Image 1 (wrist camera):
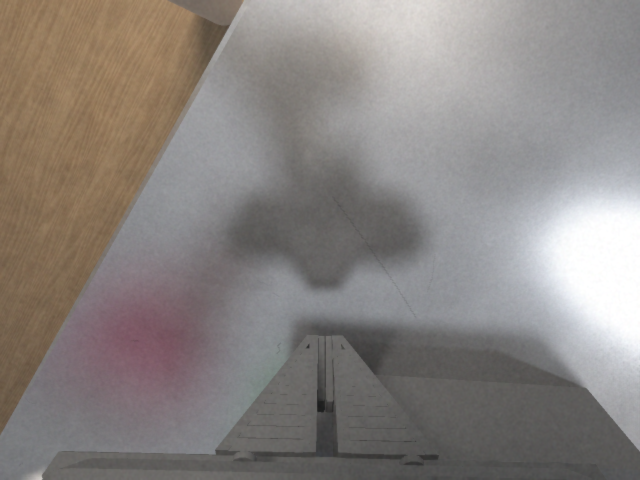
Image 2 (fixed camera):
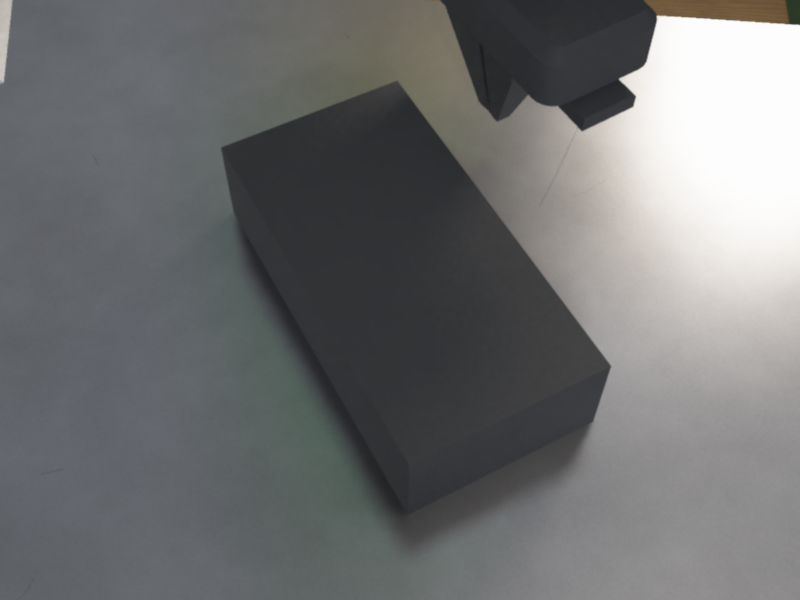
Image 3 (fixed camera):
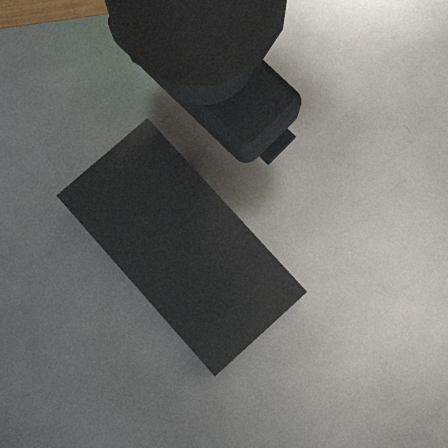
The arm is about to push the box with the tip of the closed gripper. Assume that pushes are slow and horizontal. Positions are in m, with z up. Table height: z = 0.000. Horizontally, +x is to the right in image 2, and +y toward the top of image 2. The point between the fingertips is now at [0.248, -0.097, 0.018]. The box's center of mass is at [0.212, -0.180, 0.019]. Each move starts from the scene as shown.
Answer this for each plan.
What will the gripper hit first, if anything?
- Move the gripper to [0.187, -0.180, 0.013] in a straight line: The box
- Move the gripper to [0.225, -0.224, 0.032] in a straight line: The box
